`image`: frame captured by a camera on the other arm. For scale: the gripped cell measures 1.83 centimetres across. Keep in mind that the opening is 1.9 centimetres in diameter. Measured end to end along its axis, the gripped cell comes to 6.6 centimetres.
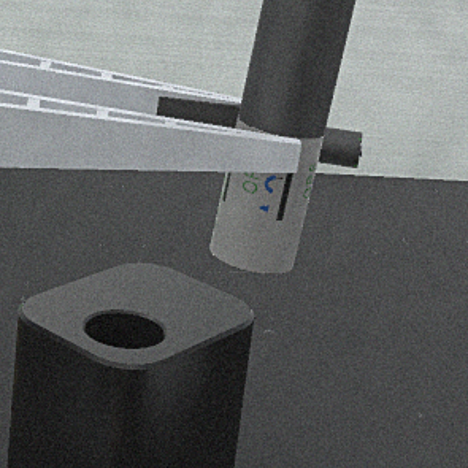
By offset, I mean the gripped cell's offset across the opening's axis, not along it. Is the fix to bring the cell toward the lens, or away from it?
Away from the lens, 13.7 mm.

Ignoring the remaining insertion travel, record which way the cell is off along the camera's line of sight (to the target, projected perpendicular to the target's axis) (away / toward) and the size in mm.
Toward, 13.7 mm

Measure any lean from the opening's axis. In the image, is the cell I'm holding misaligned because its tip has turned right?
No

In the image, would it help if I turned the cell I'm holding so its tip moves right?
Yes
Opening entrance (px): [124, 328]
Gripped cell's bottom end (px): [251, 257]
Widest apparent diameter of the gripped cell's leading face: 85 px
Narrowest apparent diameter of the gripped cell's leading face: 29 px
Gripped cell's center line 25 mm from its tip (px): [275, 148]
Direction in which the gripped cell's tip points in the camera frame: [-0.18, 0.95, 0.26]
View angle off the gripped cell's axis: 70 degrees
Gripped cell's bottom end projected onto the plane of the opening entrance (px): [236, 371]
